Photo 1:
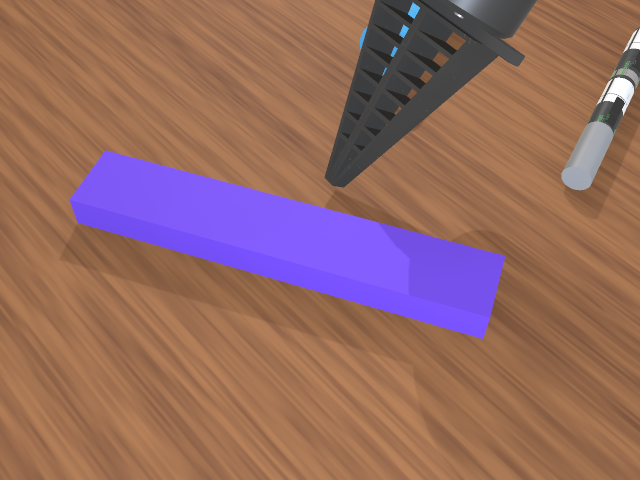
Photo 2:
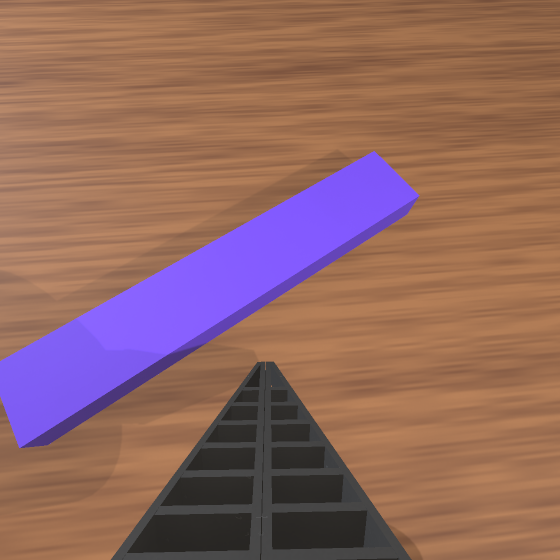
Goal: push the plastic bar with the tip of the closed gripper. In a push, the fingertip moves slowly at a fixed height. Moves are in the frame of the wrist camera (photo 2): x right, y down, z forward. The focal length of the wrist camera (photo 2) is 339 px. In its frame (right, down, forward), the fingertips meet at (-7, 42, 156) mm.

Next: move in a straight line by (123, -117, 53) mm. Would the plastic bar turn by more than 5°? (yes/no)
no

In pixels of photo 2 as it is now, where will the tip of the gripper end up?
(468, 158)
